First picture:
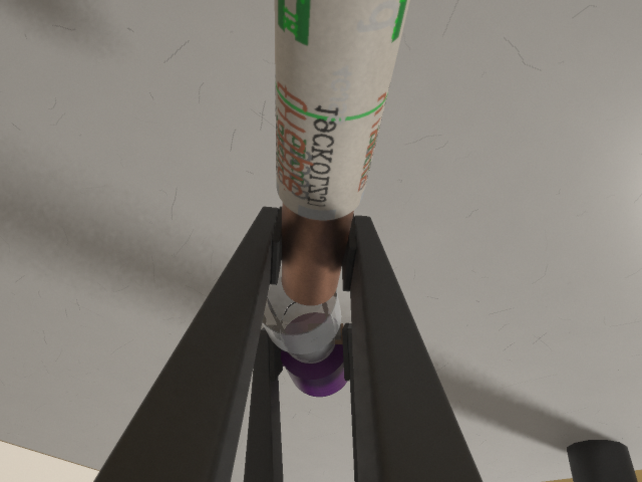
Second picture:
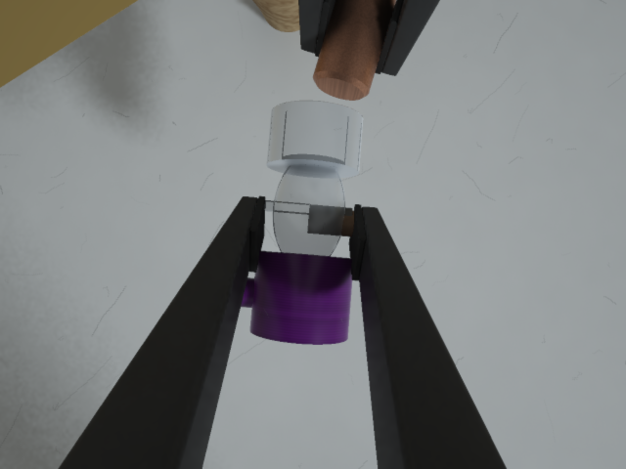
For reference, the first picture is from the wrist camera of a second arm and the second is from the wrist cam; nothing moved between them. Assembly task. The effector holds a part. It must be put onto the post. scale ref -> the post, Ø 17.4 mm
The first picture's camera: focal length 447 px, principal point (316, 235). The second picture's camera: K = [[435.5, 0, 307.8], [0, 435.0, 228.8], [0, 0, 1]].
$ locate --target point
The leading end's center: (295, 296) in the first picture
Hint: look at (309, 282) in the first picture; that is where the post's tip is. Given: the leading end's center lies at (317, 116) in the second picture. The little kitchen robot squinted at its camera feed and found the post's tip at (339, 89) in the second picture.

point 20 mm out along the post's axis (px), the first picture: (306, 310)
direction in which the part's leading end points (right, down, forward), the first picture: [-0.14, -0.58, -0.80]
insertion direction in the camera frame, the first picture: [0.07, -0.57, -0.82]
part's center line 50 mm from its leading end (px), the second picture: (302, 285)
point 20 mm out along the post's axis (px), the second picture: (320, 153)
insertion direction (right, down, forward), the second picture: [0.28, -0.96, 0.04]
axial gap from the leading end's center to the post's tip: 10 mm
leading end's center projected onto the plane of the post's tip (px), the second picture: (326, 85)
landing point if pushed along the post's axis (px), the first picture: (296, 281)
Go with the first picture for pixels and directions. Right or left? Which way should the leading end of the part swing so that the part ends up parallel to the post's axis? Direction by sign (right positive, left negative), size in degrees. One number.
+12
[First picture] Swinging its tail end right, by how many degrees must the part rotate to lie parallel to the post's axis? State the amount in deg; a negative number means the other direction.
-12
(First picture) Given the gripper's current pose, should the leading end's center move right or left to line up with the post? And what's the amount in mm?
right, 4 mm
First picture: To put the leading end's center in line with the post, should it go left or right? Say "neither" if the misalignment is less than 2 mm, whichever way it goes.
right
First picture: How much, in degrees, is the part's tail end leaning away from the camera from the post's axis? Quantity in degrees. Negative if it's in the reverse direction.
0
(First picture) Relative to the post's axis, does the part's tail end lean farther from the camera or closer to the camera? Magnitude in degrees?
0°
